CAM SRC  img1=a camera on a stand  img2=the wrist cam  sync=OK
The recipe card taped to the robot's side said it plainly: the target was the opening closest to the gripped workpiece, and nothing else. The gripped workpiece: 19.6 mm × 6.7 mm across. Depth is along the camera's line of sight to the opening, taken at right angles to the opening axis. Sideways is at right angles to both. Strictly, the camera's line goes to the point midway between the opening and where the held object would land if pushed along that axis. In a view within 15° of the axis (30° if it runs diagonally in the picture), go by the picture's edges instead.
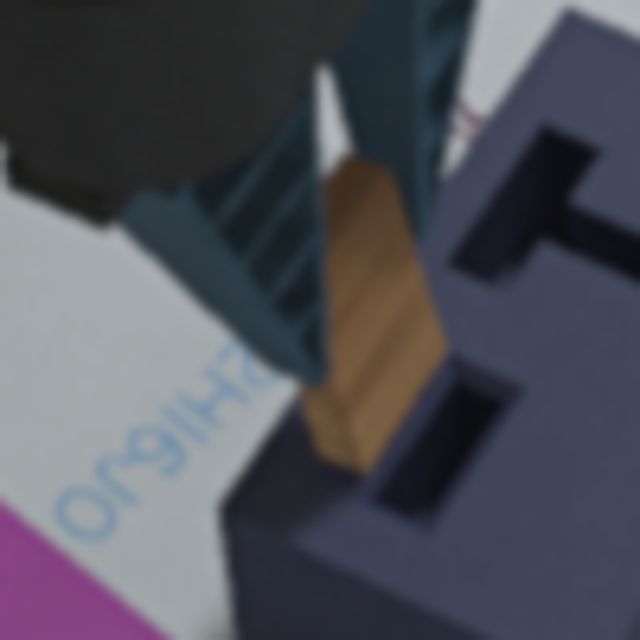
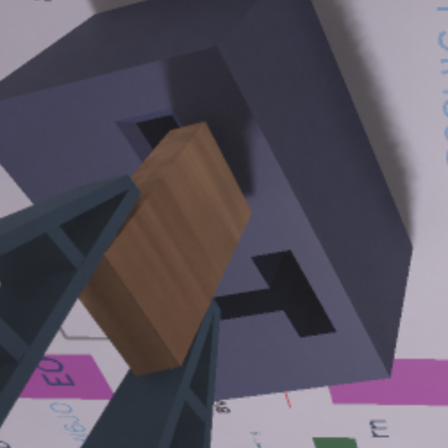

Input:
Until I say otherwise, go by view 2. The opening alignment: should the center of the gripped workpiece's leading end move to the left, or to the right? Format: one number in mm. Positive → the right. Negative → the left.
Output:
-5.3
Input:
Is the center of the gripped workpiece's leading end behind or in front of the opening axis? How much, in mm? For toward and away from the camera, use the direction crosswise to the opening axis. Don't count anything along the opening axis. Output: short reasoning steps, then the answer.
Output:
View 2: tip at (212, 173), opening at (177, 170)
View 1: tip at (384, 401), opening at (438, 443)
Let g be the gap along the axis, d the offset away from view 2's camera, and s the offset to the right in view 2
s ≈ 5.3 mm
In view 2 it looks -2.8 mm out along the axis: 0.68 g + 0.73 d - 0.02 s = -2.8
In view 1 it looks -6.3 mm across the axis (right is positive): 1.0 d - 0.03 s = -6.3
Solving: g = 2.6 mm, d = -6.1 mm
Answer: 6.1 mm in front
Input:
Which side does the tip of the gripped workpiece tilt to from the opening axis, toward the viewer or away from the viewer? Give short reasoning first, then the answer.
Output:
Tip at (212, 173)
30 mm back along its center line: (149, 274)
If it were straight, that would be at (136, 290)
The difference has a component of 18.7 px toward the viewer
At about 4.6 px/mm, that's 18.7 / 4.6 = 4.1 mm
Its rear end leans asin(4.1 / 30) = 8° that way, so its tip points away from the viewer
Answer: Away
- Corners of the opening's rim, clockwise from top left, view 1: (453, 369), (506, 393), (423, 518), (369, 493)
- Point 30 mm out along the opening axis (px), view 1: (428, 306)
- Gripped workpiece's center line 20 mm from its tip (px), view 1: (354, 313)
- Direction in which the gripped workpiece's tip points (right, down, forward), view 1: [0.15, 0.63, 0.77]
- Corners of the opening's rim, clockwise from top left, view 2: (130, 128), (167, 120), (221, 208), (187, 215)
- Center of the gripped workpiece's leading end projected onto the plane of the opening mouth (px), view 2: (217, 165)
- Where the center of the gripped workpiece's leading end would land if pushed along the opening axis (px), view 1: (385, 412)
